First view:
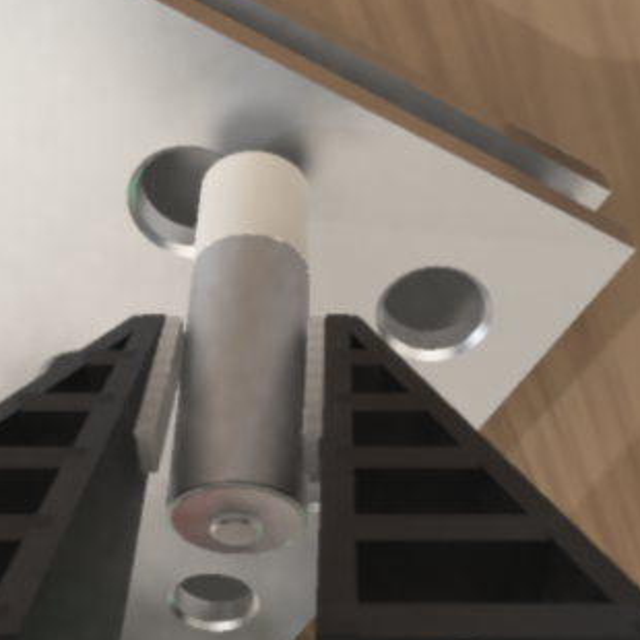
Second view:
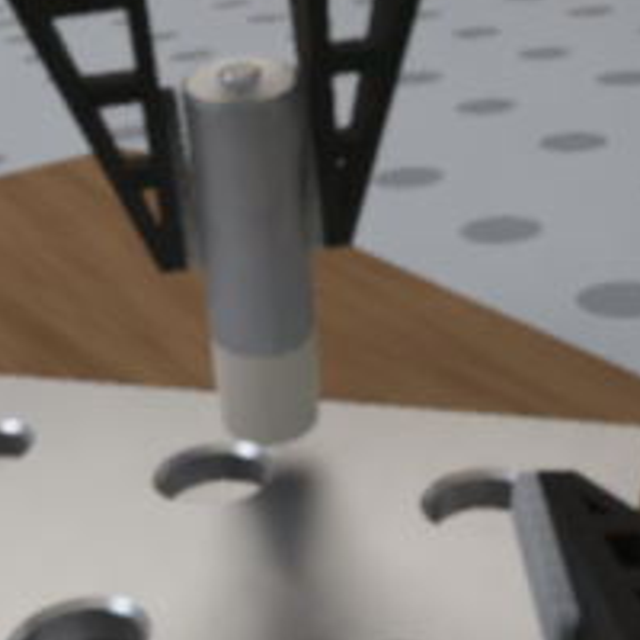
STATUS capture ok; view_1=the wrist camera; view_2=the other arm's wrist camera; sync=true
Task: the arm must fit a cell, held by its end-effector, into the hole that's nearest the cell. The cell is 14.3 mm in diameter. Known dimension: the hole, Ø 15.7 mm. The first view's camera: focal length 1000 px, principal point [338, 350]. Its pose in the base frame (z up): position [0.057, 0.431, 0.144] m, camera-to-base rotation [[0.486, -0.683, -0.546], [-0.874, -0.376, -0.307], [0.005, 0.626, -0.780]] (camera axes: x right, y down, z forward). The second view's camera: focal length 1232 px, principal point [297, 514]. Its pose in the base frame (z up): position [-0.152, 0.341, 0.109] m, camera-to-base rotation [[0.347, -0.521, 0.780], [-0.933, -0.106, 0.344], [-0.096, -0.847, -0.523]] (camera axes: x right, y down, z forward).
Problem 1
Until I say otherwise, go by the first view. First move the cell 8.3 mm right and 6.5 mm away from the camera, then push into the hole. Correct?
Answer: No. That move goes the wrong way. Swing the cell's back end 3° left and 10° towards the camera, pivoting on its leading end. Move the cell 8.3 mm left and 6.5 mm away from the camera. Then guide it straight in.
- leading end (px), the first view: [256, 192]
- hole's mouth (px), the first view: [191, 203]
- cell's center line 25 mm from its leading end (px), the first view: [247, 334]
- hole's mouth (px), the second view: [212, 472]
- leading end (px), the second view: [270, 417]
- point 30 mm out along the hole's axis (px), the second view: [182, 273]
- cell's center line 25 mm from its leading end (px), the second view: [256, 266]
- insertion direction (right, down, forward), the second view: [0.10, 0.85, 0.52]
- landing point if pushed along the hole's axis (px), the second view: [274, 447]
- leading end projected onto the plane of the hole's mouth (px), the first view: [258, 174]
